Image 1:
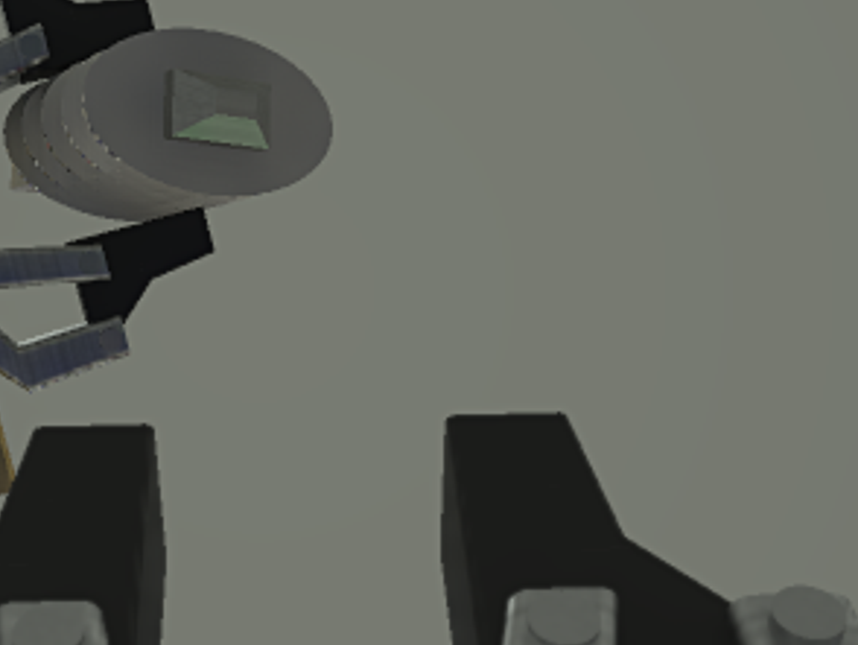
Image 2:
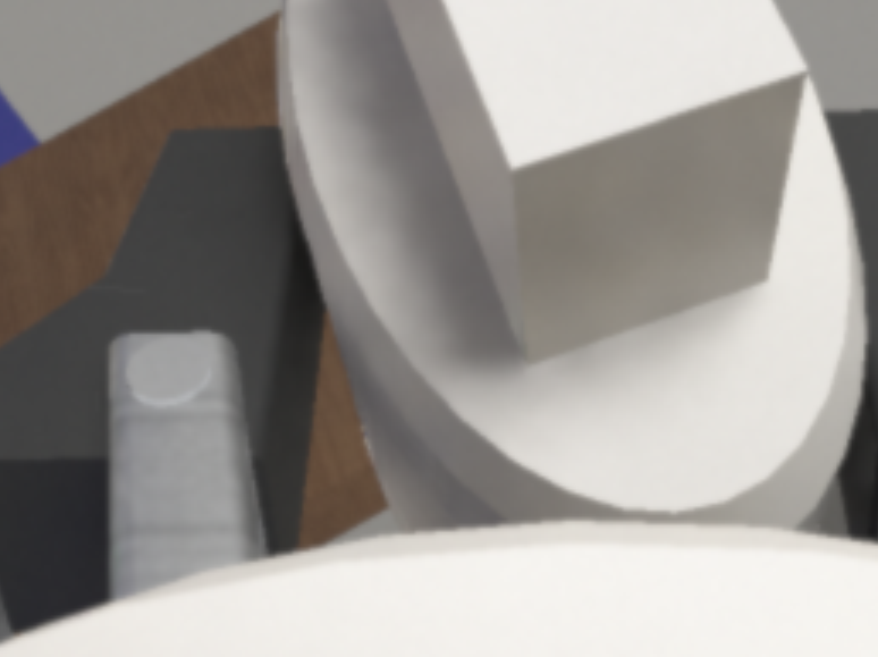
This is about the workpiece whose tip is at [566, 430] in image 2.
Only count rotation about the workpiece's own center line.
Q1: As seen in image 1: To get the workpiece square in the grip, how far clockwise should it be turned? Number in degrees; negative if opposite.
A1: -19.0
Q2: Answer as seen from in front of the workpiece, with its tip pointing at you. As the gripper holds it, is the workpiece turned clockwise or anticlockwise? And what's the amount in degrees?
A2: 19.0 degrees clockwise
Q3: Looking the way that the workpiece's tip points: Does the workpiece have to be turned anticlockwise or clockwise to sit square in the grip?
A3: clockwise
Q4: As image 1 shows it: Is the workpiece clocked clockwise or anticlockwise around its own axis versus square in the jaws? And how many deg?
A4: 19.0 degrees clockwise
